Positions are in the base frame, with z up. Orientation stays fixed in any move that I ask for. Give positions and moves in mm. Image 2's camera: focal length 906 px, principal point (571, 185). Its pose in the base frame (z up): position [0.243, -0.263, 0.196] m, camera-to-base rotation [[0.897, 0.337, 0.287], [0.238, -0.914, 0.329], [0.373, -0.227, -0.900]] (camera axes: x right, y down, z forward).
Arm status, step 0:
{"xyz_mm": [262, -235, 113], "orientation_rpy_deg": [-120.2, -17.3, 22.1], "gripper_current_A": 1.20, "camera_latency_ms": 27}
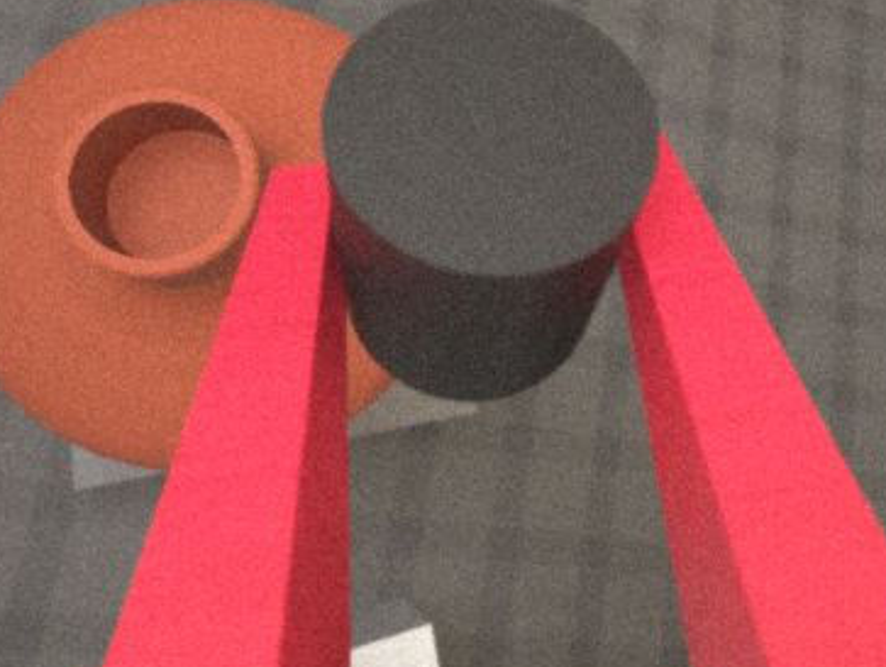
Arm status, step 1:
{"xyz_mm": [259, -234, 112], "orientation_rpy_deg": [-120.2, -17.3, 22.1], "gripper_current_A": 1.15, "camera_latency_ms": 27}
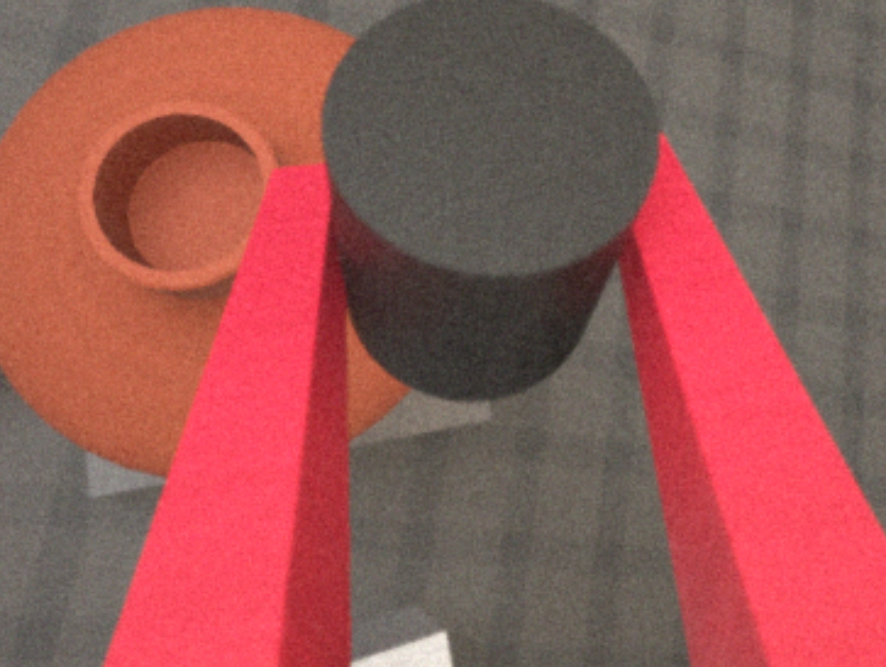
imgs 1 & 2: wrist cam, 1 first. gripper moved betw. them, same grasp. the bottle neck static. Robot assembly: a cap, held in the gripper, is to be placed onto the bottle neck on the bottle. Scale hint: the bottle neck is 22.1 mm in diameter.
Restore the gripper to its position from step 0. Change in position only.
[3, -1, 1]

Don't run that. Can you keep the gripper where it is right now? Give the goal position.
[259, -234, 112]
